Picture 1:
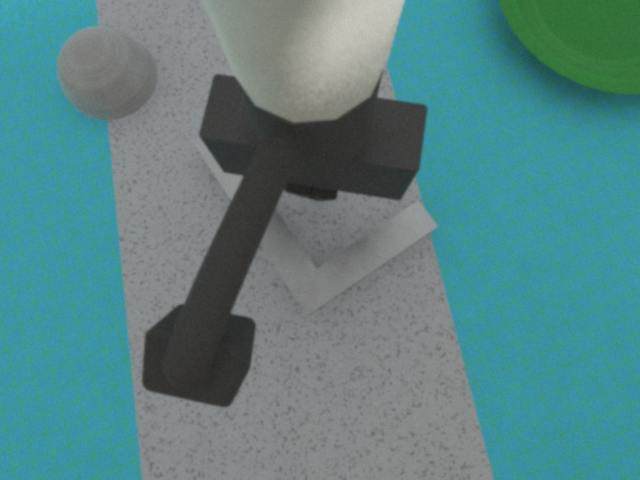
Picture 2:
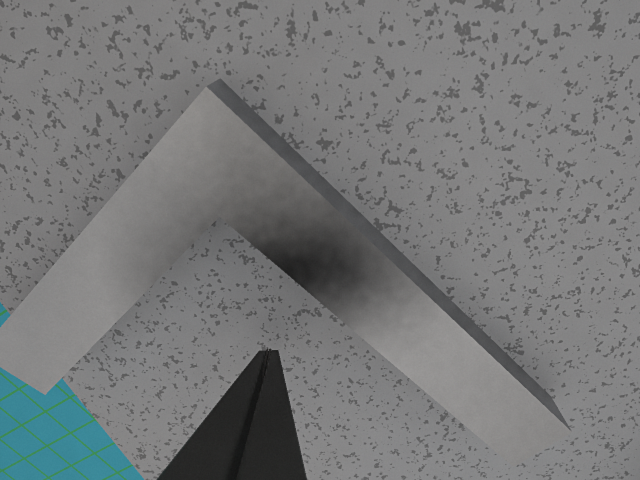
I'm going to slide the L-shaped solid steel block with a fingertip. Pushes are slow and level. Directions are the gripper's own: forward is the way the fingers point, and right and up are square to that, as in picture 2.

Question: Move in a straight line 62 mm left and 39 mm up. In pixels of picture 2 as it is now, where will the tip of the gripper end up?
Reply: (37, 248)

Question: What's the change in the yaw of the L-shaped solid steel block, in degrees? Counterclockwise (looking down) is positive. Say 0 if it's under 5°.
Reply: -11
